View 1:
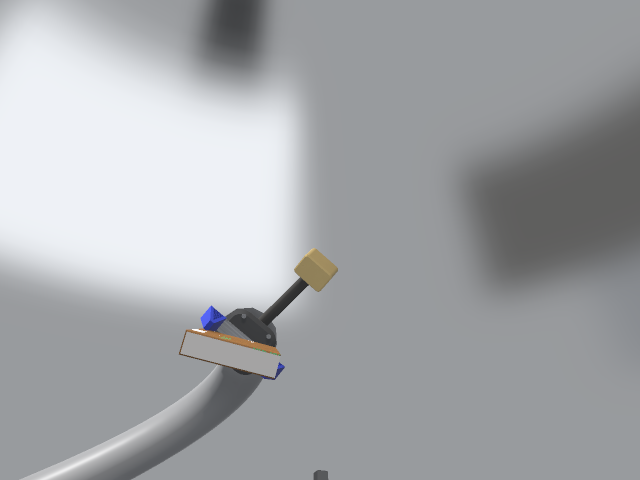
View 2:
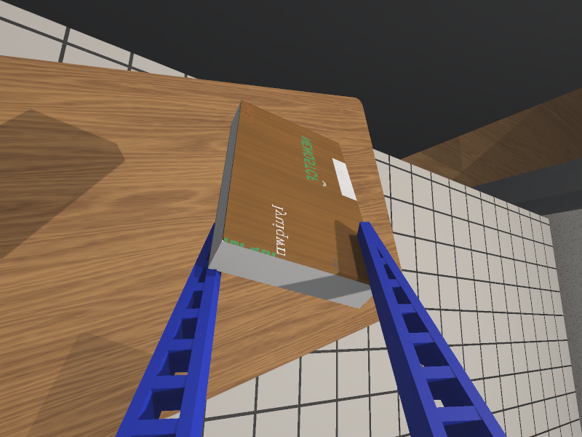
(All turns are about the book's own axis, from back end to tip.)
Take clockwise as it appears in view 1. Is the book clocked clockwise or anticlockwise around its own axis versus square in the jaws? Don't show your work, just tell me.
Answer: anticlockwise

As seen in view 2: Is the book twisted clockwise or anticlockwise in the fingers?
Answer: clockwise

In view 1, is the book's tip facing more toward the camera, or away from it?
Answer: toward
